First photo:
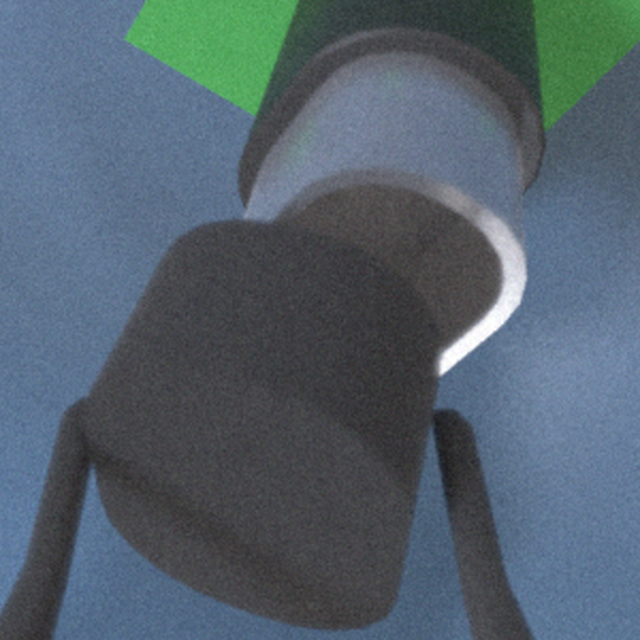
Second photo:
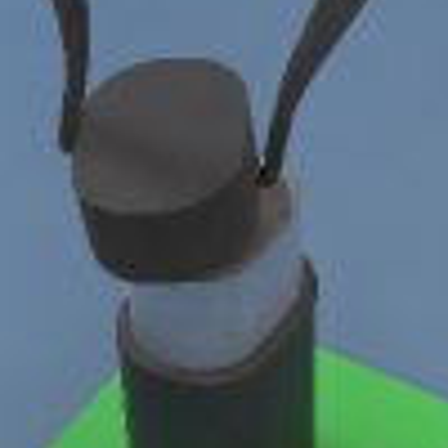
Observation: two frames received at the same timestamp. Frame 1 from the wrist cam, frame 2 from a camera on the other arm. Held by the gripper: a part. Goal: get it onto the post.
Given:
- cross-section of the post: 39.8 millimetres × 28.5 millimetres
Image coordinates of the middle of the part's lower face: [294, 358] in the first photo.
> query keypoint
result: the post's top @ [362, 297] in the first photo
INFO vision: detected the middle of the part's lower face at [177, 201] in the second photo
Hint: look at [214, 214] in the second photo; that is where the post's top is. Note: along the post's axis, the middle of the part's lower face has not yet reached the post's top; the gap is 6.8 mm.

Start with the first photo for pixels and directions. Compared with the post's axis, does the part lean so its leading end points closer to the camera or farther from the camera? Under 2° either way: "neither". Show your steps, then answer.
If it were straight, the part would be seen about 51° from end-on
It's seen about 56° from end-on
Its tail end leans 56 - 51 = 5° farther from the camera, so its leading end points closer to the camera
Final answer: closer

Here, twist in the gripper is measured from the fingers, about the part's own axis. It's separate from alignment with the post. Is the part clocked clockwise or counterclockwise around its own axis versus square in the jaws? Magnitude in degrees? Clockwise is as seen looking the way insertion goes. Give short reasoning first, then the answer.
Across its leading end, its midline runs from [163, 322] to [435, 397]
Square in the fingers, that would run from [163, 320] to [435, 399]
So it's rolled about 1° counterclockwise
Final answer: counterclockwise, 1°

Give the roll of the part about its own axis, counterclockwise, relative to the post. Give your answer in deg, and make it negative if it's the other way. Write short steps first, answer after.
Across its leading end, its midline runs from [163, 322] to [435, 397]
Matched to the post, that would run from [174, 283] to [411, 432]
So it's rolled about 28° counterclockwise
Final answer: 28

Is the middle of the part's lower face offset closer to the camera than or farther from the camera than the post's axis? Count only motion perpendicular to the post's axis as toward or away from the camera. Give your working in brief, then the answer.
The first photo: leading end at [294, 358], post at [362, 297]
The second photo: leading end at [177, 201], post at [214, 214]
Let g be the gap along the axis, d the offset away from the first photo's camera, and s the offset to the right in the first photo
s ≈ -6.4 mm
In the first photo it looks 8.1 mm out along the axis: 0.73 g + 0.68 d + 0.03 s = 8.1
In the second photo it looks 2.8 mm out along the axis: 0.75 g - 0.65 d - 0.11 s = 2.8
Solving: g = 6.9 mm, d = 4.8 mm
Final answer: farther

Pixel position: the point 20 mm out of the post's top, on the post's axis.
[339, 448]

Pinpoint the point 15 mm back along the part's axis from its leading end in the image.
[252, 479]

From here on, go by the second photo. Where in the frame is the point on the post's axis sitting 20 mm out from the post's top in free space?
[210, 135]

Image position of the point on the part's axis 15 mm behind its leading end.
[164, 144]

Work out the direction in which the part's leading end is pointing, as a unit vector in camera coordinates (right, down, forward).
[0.11, 0.80, 0.59]

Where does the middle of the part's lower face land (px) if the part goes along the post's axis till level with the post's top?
[178, 228]

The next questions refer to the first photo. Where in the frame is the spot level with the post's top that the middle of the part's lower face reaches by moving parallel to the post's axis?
[304, 313]

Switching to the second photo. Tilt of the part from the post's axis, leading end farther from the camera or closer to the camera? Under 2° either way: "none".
farther

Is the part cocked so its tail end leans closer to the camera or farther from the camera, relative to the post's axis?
closer

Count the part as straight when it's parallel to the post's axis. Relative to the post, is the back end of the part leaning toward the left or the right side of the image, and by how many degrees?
Toward the left side, 6 degrees

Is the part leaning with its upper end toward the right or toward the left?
Its upper end is leaning toward the left.

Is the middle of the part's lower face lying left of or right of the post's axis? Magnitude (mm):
left, 7.2 mm

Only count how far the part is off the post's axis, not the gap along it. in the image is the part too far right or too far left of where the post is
too far left
